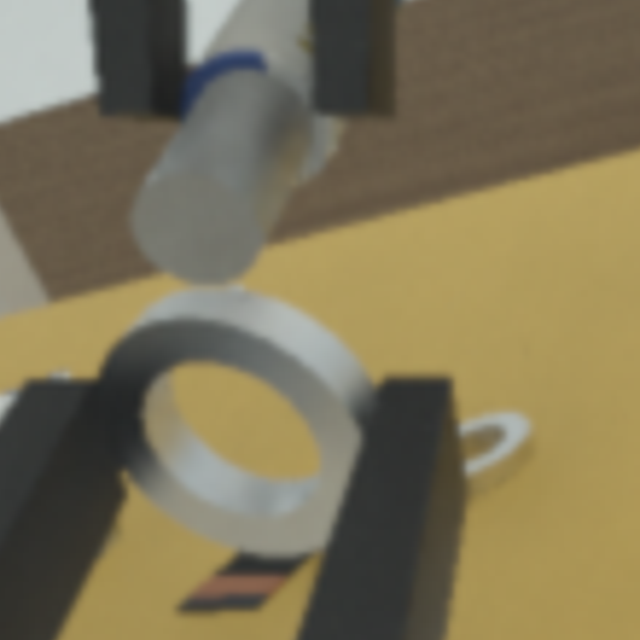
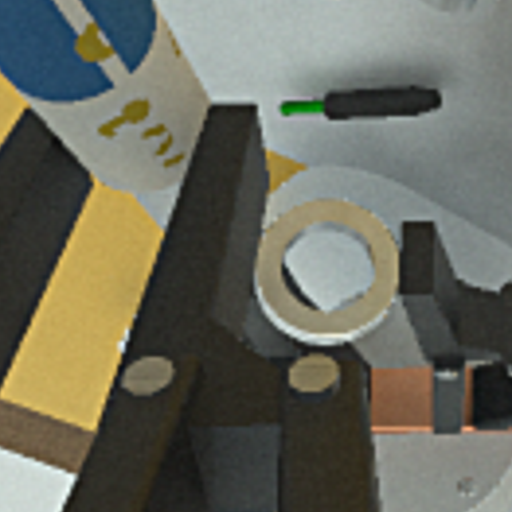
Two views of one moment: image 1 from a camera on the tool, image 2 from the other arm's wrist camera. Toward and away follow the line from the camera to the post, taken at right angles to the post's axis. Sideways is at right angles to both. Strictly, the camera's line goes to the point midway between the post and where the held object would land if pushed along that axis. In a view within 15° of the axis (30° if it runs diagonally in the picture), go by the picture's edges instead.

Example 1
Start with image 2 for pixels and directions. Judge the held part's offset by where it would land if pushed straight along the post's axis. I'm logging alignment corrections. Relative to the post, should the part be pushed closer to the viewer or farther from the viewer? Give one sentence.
It should be pushed farther from the viewer.

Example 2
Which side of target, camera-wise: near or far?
Near.

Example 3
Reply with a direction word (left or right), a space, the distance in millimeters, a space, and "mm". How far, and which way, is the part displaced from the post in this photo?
right 11.8 mm

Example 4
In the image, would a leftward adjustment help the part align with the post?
Yes

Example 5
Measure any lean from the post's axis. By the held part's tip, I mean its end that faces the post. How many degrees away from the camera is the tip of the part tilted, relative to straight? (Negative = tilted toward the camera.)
-7°

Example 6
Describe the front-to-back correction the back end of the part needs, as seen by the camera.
Leaning toward the camera

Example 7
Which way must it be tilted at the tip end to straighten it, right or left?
left
